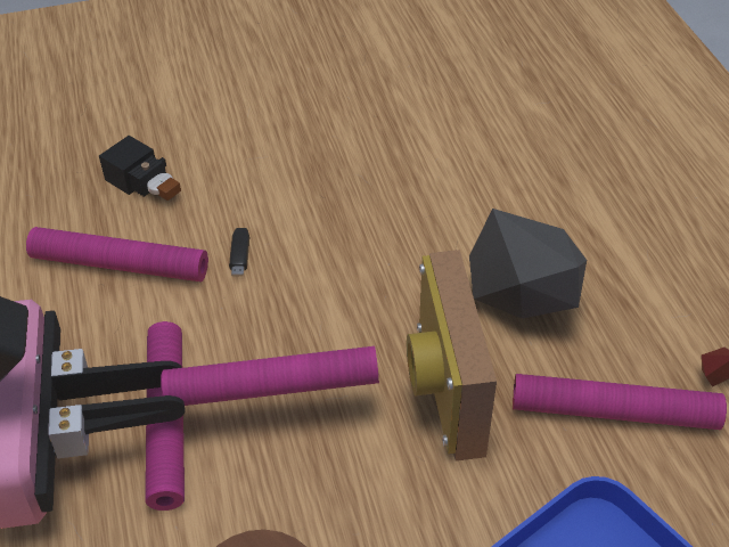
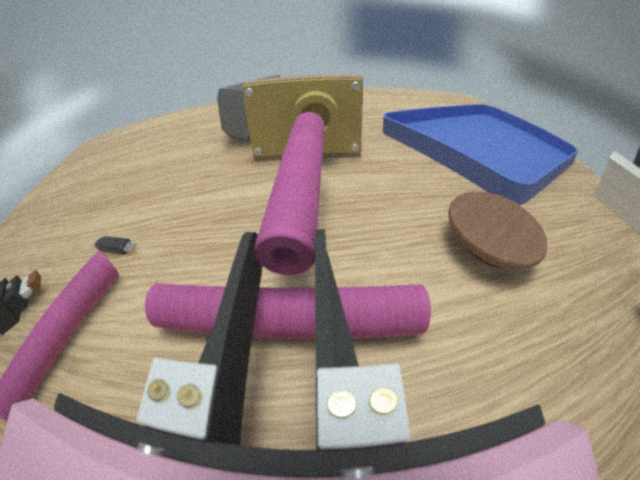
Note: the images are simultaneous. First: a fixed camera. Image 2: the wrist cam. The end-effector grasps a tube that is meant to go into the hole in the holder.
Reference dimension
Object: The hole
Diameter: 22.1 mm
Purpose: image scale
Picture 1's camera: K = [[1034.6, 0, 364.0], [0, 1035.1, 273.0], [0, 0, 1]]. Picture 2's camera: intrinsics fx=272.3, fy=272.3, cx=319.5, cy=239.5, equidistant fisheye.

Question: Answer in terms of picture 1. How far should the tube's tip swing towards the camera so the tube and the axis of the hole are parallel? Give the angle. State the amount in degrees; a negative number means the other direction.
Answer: -3
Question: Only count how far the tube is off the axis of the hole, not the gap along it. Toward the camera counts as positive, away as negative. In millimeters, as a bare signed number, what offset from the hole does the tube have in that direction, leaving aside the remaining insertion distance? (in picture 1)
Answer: -3.3
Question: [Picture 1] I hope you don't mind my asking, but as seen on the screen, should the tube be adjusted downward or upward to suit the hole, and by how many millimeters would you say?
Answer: Downward, 2.5 mm
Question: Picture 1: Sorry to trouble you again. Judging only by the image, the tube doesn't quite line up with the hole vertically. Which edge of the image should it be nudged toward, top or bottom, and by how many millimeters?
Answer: Bottom, 2.5 mm
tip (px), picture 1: [376, 364]
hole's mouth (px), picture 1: [411, 365]
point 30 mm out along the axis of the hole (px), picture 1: [358, 371]
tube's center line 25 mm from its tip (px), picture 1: [332, 369]
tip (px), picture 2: [309, 126]
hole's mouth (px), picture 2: [315, 117]
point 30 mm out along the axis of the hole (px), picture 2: [314, 130]
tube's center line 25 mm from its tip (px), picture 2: [306, 140]
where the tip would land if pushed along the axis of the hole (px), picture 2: [310, 118]
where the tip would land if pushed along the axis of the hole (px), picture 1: [410, 360]
